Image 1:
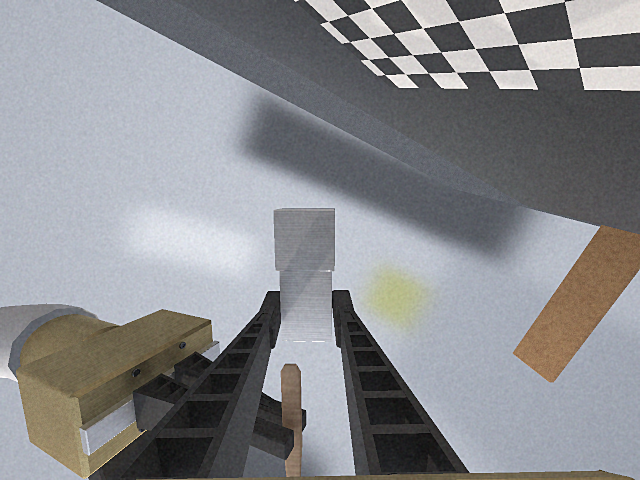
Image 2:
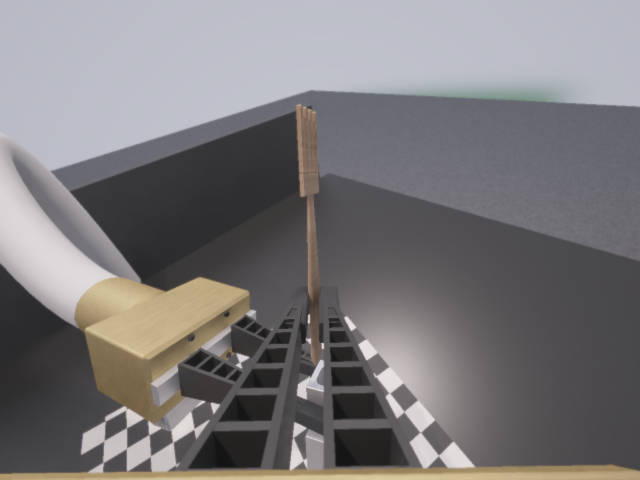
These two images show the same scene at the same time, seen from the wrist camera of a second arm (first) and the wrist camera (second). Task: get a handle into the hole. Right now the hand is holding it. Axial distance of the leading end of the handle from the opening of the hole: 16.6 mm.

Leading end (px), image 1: (290, 364)
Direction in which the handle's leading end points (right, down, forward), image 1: [-0.01, -0.99, -0.15]
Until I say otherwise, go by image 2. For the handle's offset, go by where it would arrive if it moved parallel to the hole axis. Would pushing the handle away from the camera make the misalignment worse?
No
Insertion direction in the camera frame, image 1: [-0.01, -0.99, -0.15]
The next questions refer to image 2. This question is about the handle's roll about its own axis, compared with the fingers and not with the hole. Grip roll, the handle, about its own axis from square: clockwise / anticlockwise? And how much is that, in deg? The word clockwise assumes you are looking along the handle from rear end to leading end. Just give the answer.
Clockwise, 20.0°
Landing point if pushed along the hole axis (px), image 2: (318, 385)
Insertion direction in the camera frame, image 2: [0.03, 0.97, 0.25]
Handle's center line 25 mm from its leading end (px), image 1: (291, 407)
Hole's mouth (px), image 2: (326, 375)
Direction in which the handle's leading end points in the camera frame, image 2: [0.03, 0.97, 0.25]
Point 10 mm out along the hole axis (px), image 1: (308, 351)
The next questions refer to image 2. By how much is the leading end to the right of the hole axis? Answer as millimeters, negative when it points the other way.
-5.3
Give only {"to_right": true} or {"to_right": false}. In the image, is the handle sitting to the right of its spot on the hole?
{"to_right": false}
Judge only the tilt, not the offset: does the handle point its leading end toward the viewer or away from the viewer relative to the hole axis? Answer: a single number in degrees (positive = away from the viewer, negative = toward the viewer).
0.0
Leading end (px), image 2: (317, 361)
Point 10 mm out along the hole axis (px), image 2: (326, 361)
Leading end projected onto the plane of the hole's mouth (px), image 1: (289, 334)
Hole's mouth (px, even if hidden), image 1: (308, 333)
